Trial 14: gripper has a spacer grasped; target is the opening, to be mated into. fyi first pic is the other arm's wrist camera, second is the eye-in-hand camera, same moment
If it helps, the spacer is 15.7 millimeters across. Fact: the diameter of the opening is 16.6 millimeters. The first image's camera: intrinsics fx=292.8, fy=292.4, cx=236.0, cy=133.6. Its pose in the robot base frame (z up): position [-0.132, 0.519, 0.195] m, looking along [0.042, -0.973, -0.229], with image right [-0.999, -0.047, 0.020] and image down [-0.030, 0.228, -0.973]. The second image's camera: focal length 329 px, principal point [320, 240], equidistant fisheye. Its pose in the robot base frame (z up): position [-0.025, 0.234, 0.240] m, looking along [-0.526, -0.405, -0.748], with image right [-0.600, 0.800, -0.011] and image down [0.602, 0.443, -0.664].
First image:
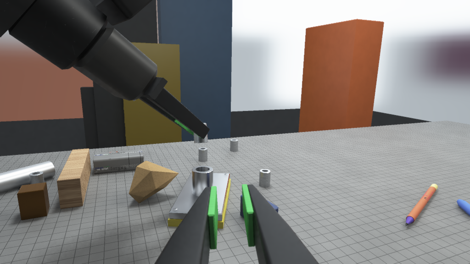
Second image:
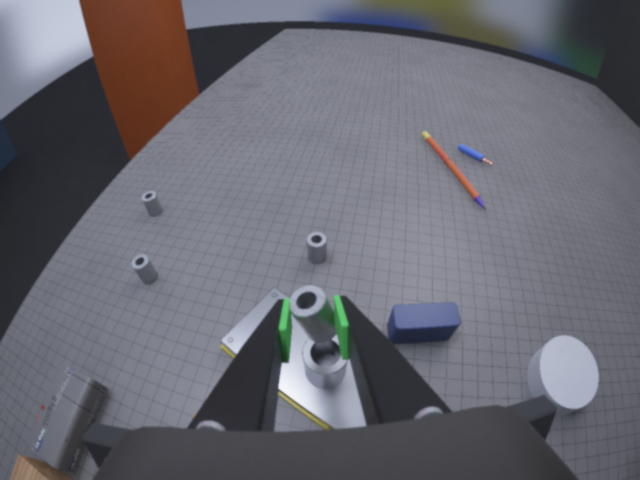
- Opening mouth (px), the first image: [202, 169]
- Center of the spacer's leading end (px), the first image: [201, 142]
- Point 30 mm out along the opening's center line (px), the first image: [202, 144]
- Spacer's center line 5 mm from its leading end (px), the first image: [200, 138]
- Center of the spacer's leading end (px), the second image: [322, 327]
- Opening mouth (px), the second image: [325, 352]
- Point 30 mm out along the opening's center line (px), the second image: [325, 327]
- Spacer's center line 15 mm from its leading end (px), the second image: [311, 309]
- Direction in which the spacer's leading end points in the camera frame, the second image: [0.30, 0.69, 0.66]
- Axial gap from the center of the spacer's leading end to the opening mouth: 32 mm
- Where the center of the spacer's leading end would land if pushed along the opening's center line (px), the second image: [322, 354]
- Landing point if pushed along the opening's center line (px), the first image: [201, 168]
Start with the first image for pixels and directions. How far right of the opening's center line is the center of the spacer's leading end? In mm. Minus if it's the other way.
-1
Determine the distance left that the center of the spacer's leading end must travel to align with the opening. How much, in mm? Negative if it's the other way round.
-1
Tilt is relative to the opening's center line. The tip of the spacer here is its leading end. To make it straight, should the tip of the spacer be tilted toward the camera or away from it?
The tip should be tilted 17° away from the camera.
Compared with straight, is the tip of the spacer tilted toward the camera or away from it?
The tip is tilted 17° toward the camera.
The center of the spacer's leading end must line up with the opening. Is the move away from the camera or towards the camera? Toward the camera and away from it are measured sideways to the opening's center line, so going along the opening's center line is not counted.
Towards
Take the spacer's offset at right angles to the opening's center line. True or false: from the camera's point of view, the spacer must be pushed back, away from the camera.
False
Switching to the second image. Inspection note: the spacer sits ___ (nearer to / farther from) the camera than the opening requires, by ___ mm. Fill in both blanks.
Nearer to, 1 mm
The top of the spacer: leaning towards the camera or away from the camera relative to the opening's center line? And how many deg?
4° away
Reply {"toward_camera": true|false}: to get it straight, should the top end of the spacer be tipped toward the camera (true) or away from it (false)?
{"toward_camera": true}
